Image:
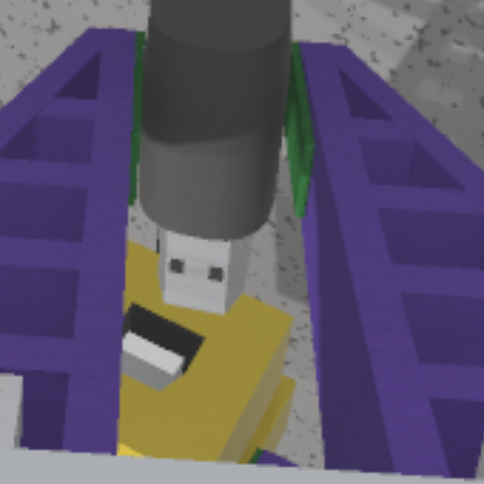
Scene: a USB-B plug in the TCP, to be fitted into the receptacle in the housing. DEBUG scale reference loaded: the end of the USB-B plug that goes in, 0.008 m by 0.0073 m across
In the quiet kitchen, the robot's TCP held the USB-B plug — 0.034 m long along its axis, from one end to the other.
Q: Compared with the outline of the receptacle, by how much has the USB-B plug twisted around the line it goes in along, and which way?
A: Anticlockwise, 14.6°.

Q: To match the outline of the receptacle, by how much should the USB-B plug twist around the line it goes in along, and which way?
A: Clockwise, 14.6°.

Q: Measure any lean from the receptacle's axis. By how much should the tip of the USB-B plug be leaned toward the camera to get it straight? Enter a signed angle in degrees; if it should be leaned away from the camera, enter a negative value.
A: -4.2°

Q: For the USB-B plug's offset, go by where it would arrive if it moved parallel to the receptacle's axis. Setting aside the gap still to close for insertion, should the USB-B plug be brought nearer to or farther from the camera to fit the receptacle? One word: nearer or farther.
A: farther

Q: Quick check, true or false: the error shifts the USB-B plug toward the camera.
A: True

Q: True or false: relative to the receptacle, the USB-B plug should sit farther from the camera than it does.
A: True

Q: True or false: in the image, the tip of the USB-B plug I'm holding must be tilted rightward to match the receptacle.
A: False

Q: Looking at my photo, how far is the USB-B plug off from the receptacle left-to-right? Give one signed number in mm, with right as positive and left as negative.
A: +4.0 mm

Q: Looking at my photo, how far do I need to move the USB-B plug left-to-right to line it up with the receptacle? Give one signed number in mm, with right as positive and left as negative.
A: -4.0 mm
